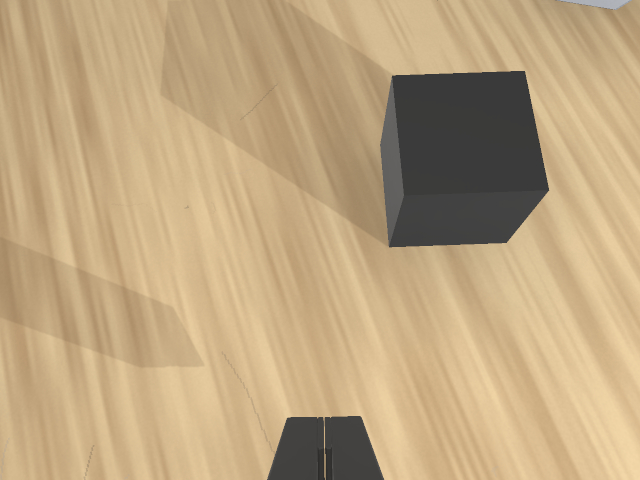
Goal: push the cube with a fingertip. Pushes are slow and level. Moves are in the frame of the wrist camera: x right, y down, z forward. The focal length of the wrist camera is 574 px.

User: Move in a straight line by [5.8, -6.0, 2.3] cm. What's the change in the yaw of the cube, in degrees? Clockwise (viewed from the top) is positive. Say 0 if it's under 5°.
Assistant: -30

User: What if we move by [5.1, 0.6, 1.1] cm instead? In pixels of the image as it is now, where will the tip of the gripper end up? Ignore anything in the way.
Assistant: [535, 448]
